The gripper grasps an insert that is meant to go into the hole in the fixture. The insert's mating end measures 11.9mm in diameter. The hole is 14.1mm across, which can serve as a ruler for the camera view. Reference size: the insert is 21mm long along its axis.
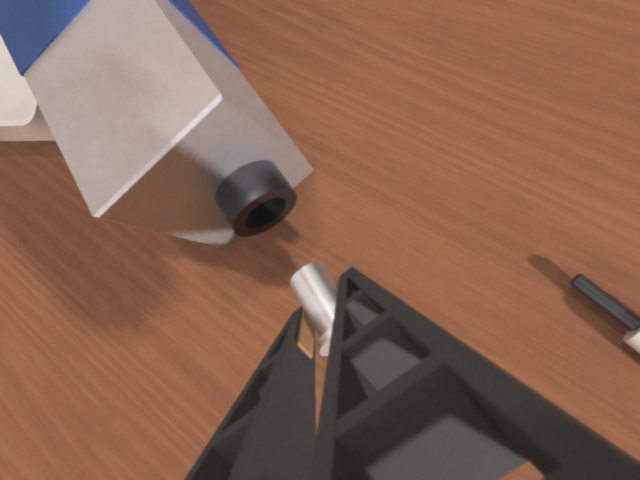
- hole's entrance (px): (265, 213)
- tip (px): (308, 275)
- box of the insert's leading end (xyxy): [289, 261, 326, 288]
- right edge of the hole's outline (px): (285, 200)
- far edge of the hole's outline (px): (271, 221)
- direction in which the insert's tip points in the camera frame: [-0.48, -0.73, 0.49]
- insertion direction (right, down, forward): [-0.54, -0.77, 0.33]
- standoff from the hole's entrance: 23.2 mm
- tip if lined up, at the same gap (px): (306, 274)
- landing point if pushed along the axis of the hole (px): (267, 214)
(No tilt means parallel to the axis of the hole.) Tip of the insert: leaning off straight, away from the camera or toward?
Away
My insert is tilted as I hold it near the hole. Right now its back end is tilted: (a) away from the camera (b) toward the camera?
b
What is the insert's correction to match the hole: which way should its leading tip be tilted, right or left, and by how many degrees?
Left, 2 degrees
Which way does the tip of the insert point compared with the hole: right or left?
Right
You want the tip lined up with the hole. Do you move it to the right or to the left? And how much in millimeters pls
left, 0.4 mm
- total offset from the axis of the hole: 1.2 mm
